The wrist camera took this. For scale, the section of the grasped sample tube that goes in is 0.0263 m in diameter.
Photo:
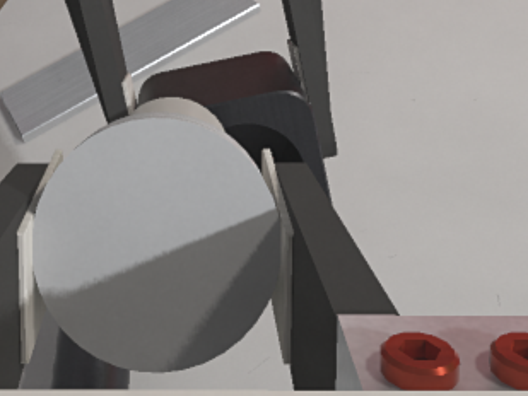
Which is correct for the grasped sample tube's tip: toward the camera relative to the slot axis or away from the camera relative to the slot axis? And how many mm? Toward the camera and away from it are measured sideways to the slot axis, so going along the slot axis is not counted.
Toward, 12 mm
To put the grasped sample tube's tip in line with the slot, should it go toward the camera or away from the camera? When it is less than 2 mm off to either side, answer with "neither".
Away
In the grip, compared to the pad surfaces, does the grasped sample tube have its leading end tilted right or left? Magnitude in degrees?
0°
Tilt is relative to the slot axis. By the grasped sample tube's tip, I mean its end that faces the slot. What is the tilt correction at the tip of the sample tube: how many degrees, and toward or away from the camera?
12° toward the camera
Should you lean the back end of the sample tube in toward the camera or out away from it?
away
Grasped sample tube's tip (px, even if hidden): [171, 156]
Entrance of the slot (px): [247, 180]
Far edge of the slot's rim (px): [252, 236]
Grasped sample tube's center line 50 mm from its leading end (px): [164, 196]
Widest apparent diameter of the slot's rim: 118 px
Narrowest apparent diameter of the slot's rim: 112 px
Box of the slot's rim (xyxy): [188, 123, 306, 236]
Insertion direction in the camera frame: [0.00, -0.14, 0.99]
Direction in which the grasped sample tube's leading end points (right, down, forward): [0.01, 0.06, 1.00]
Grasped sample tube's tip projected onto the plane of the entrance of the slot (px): [171, 138]
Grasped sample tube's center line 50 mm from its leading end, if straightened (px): [168, 257]
